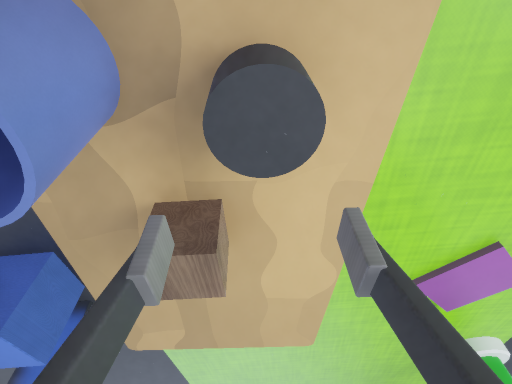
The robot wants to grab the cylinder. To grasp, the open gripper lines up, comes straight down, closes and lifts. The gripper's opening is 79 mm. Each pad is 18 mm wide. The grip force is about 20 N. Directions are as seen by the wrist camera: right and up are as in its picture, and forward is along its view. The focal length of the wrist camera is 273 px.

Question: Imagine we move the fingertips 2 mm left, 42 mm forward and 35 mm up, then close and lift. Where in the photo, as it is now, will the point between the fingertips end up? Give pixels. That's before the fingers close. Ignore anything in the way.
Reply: [252, 162]

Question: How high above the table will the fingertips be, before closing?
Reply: 17 mm

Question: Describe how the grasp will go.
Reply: A finger catches its edge, and pushes it aside.

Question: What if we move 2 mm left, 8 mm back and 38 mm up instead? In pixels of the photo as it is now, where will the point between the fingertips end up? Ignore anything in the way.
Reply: [251, 142]

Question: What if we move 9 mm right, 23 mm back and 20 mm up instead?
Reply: [278, 181]

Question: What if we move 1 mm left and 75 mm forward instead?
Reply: [254, 214]

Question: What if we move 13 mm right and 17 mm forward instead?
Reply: [280, 222]

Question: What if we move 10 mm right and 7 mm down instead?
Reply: [276, 241]

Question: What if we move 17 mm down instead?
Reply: [255, 263]
